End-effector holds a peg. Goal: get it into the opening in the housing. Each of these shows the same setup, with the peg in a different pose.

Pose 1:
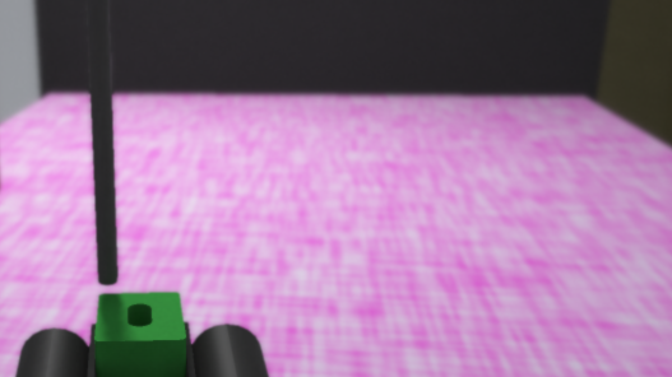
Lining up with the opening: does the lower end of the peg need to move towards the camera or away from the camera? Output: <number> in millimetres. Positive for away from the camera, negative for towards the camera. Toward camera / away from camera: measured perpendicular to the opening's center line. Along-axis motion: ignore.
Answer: -8.3
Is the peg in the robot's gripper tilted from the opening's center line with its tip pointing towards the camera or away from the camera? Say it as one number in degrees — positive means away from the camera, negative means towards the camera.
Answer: 0
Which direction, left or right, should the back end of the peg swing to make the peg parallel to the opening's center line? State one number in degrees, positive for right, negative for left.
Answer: 0

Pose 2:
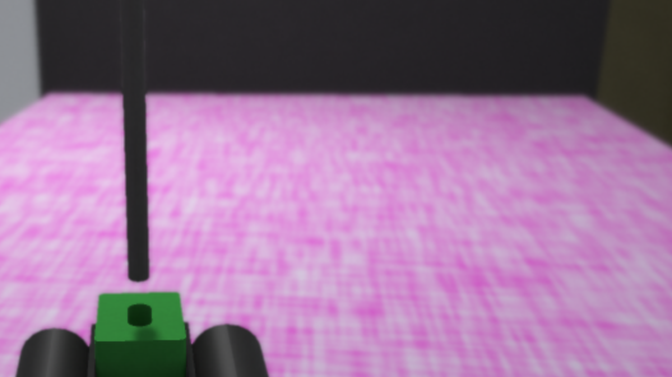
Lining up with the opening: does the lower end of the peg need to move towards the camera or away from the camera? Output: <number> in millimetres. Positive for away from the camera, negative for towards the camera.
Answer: 0.0
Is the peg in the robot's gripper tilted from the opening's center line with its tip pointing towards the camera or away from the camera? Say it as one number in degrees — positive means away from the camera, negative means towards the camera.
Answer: 0
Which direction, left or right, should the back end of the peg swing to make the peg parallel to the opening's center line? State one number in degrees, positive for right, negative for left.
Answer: 0

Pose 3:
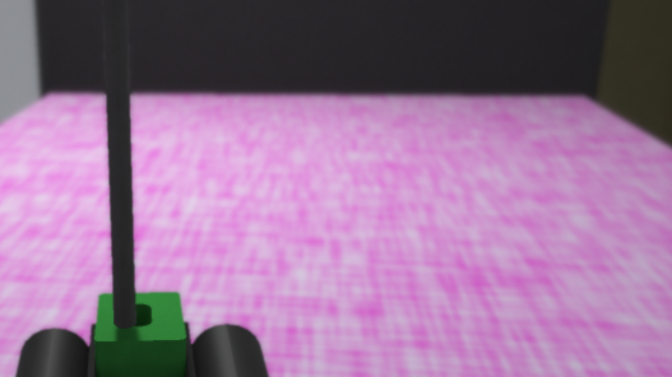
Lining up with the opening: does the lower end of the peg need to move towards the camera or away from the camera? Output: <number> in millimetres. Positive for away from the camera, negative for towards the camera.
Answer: 4.8
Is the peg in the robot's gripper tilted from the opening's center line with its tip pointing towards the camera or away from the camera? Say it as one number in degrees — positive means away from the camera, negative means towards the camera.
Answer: 0
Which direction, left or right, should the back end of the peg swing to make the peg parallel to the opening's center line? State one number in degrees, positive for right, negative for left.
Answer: 0

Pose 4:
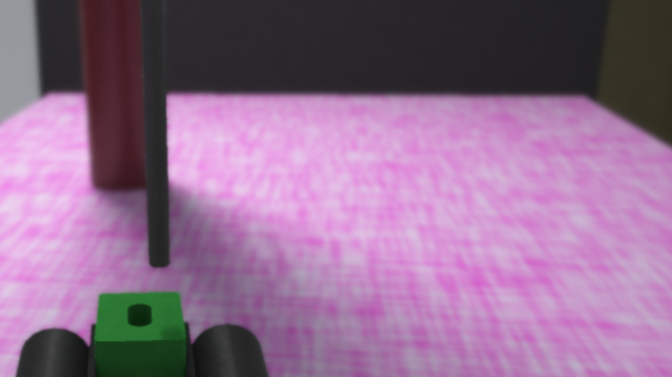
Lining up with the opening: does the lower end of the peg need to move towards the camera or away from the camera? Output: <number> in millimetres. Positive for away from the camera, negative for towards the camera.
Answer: -1.4
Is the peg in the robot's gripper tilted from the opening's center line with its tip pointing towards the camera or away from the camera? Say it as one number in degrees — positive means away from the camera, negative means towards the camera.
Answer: 2
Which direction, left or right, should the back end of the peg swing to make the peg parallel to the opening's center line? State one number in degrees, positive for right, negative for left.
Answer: 1

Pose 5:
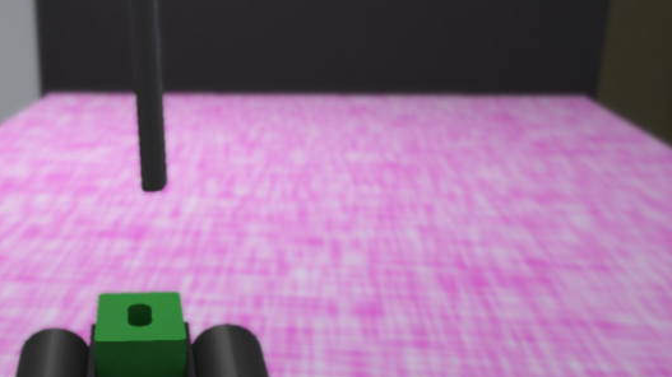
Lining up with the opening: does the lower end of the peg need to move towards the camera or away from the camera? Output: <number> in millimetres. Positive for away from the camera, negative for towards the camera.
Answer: -1.0
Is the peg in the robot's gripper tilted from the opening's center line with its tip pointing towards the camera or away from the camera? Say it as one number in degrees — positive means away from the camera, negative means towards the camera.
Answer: -6
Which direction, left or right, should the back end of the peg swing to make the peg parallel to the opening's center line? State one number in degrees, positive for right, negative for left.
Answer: 2

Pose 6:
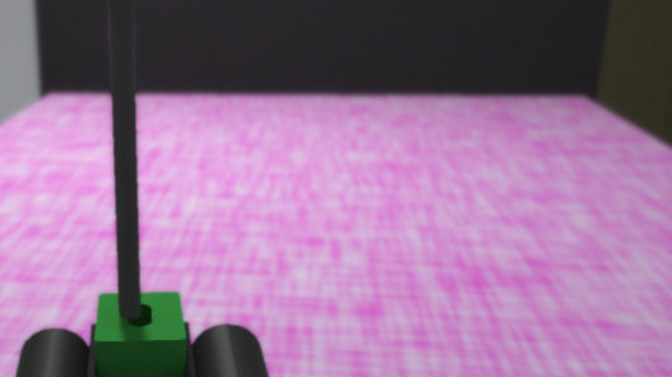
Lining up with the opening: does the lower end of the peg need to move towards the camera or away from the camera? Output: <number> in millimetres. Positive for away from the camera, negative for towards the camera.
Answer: -0.1
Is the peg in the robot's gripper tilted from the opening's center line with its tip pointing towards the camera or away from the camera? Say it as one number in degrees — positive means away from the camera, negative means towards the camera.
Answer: 0
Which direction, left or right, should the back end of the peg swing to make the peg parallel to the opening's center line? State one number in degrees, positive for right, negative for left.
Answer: 0

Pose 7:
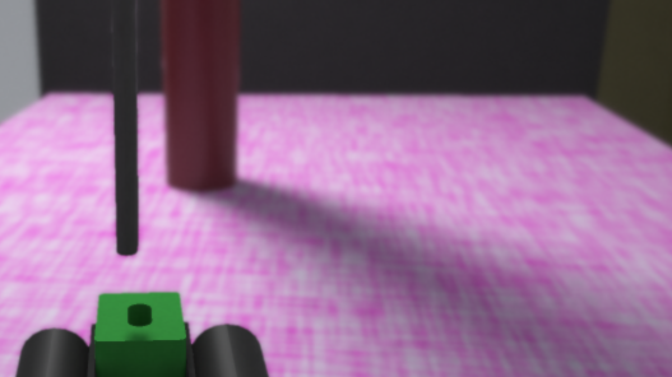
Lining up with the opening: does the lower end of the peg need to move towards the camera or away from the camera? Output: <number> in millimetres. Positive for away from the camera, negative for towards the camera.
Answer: -1.9
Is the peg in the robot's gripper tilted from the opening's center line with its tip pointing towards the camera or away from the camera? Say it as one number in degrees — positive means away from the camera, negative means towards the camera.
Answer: 0
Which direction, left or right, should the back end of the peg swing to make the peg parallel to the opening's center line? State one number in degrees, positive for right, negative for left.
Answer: -1

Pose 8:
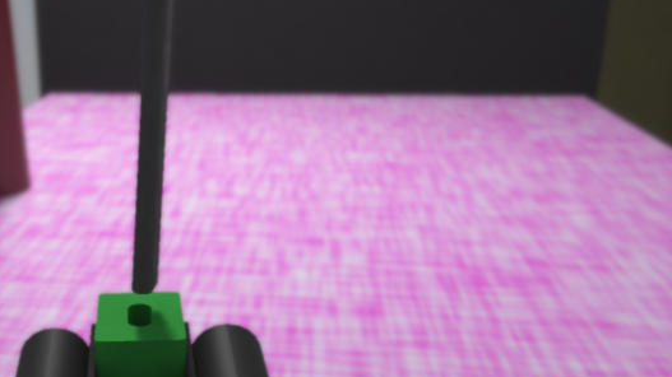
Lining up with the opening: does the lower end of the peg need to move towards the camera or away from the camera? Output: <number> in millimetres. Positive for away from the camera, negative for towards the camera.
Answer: -1.6
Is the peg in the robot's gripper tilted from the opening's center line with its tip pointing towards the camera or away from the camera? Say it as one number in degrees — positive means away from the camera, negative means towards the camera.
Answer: -6
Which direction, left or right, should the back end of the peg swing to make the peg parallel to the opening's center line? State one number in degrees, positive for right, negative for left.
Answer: -4
